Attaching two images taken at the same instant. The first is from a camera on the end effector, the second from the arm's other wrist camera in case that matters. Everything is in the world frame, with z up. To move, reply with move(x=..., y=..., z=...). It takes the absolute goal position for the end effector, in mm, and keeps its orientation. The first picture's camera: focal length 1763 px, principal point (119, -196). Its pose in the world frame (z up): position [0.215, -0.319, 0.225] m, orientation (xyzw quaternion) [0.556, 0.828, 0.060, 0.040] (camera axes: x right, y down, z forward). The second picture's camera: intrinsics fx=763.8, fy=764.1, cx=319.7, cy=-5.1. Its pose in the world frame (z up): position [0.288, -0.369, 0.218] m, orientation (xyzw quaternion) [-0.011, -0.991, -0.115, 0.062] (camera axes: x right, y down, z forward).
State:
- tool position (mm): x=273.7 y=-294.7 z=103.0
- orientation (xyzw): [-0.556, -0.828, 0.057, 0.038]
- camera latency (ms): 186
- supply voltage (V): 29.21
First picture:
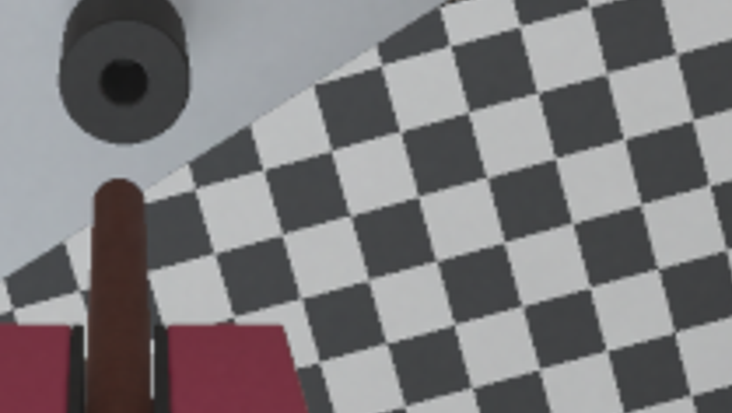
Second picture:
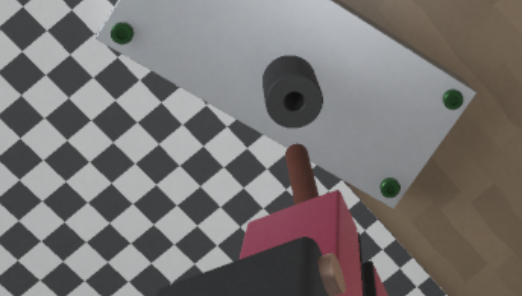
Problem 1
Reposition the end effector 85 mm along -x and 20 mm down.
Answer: move(x=188.7, y=-294.7, z=83.0)
